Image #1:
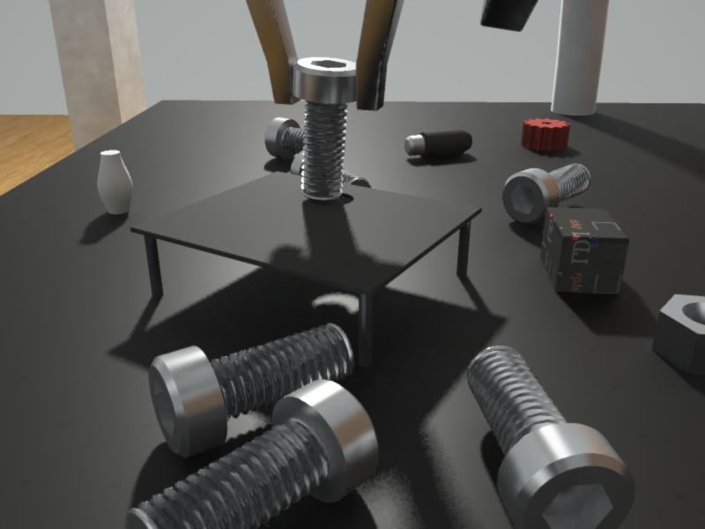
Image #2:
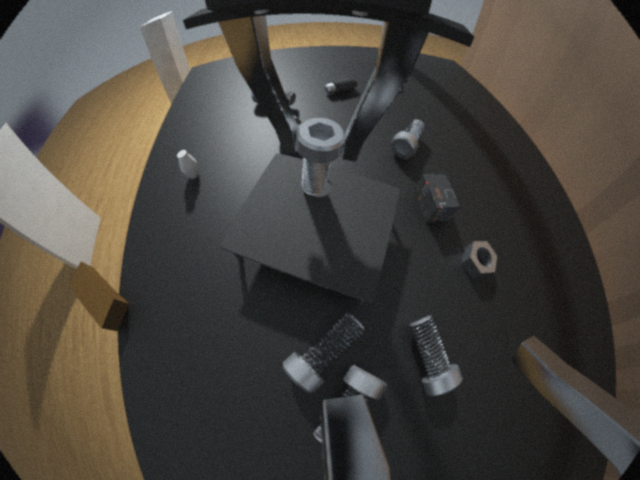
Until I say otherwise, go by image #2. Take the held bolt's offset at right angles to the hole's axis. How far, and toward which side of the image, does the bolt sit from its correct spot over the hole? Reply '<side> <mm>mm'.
left 5mm

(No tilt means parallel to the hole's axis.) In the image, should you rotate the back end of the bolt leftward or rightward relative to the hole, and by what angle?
Leftward, 5°

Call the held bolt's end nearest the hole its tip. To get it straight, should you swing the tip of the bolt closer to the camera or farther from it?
closer
